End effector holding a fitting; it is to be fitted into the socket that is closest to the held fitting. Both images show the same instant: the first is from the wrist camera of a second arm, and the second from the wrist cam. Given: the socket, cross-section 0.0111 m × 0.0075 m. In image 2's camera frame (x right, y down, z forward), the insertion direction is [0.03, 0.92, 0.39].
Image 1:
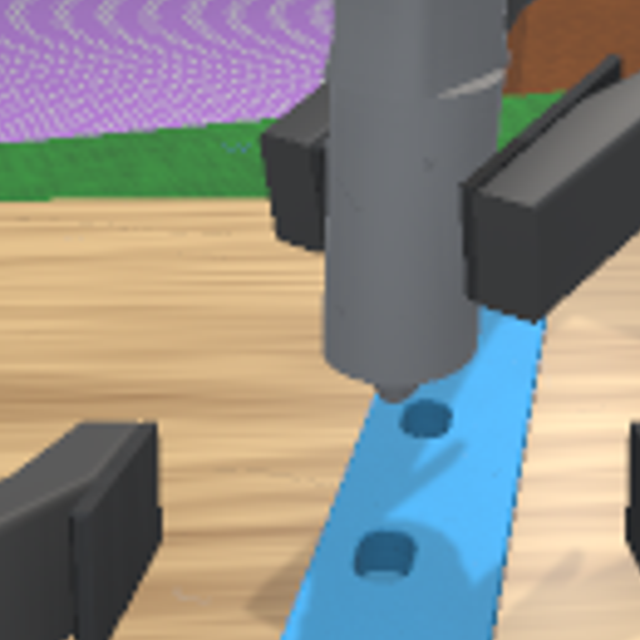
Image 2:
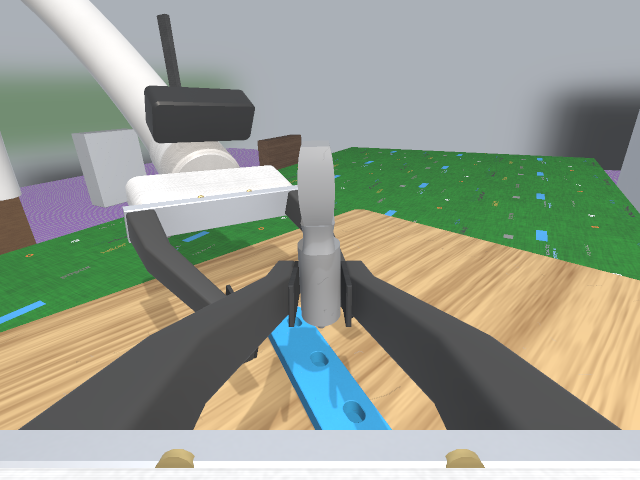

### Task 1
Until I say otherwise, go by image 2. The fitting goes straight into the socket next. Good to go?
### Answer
No. Turn the fitting 24.9° anticlockwise, as seen from its back end. Move the fitting 1.7 mm to the left and 3.2 mm away from the viewer. Then push it straight in.

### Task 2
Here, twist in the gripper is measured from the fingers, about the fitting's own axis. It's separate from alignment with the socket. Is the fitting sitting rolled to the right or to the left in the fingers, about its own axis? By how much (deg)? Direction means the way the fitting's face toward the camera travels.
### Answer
0.1° left
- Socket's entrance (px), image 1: x=384, y=555
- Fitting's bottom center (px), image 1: x=397, y=393
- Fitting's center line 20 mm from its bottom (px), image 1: x=406, y=247
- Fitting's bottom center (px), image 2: x=321, y=325
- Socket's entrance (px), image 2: x=319, y=358
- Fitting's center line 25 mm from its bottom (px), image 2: x=319, y=278
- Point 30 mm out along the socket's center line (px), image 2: x=317, y=308
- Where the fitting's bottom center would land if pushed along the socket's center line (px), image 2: x=322, y=362
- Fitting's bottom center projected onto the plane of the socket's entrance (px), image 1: x=387, y=538

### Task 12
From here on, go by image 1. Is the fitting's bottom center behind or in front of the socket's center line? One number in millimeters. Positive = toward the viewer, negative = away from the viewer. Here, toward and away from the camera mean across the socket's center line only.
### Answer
-3.6

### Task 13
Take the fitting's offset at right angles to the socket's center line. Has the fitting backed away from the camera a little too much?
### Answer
Yes
